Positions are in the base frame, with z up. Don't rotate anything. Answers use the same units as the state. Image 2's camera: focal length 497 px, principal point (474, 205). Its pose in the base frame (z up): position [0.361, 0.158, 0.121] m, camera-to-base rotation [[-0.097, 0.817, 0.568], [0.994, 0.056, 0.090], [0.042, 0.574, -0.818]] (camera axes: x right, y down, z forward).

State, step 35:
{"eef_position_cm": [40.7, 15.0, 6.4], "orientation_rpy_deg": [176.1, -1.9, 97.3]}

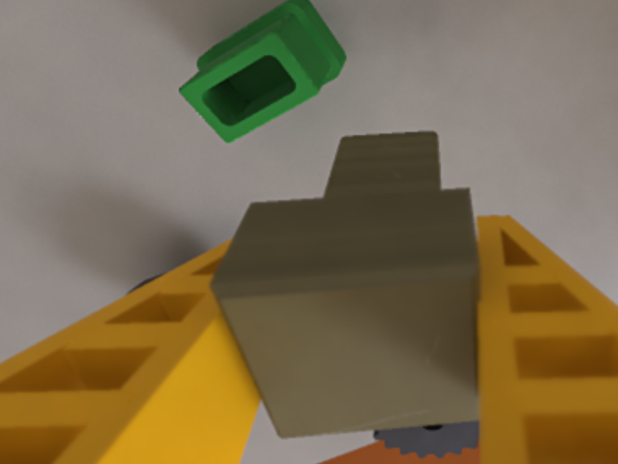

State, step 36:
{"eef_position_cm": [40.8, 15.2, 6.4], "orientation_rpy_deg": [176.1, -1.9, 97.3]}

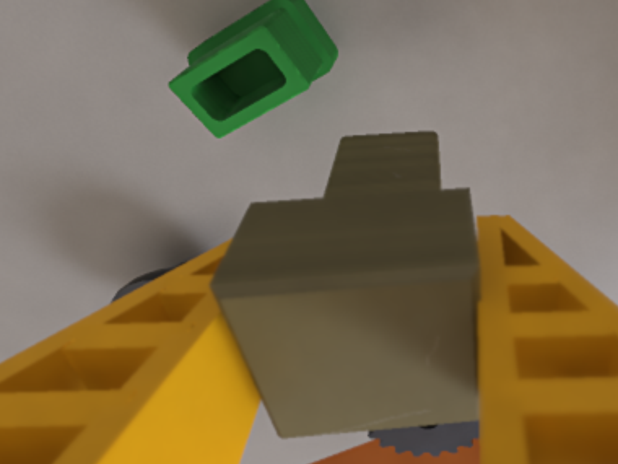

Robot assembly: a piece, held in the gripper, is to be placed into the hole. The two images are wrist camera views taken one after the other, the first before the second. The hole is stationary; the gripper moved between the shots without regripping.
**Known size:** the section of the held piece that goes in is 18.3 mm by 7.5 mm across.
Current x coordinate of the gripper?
40.8
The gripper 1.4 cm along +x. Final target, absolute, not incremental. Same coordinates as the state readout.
[42.2, 15.2, 6.4]
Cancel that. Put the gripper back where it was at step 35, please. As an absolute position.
[40.7, 15.0, 6.4]
